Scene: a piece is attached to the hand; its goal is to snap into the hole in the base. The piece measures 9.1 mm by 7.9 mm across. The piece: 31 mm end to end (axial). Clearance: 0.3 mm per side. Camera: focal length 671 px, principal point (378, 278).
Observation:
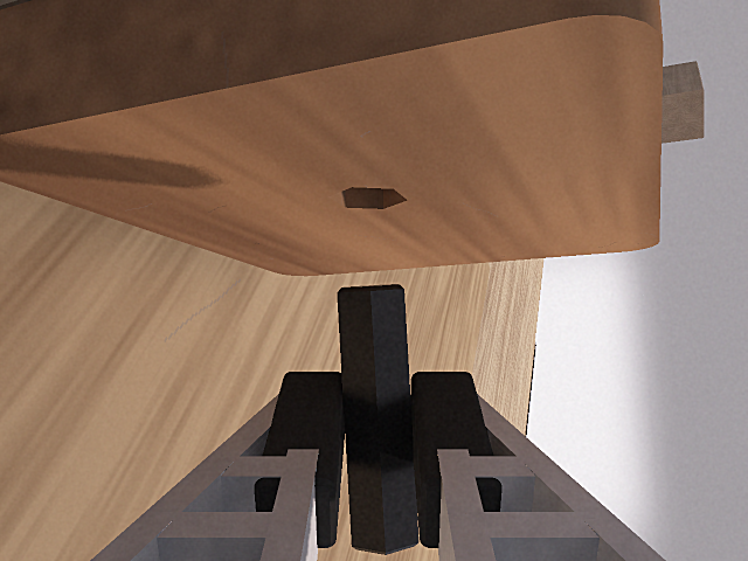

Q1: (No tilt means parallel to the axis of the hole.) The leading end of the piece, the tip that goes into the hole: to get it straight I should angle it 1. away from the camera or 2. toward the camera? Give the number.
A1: 1

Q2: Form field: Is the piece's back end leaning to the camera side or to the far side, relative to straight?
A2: The back end leans 10° to the far side.

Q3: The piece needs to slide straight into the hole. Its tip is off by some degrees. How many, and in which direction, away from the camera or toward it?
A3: 10 degrees, toward the camera.

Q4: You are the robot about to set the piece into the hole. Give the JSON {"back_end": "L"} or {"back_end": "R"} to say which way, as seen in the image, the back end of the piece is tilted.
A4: {"back_end": "R"}

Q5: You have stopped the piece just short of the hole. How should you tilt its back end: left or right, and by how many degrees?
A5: Left, 3°
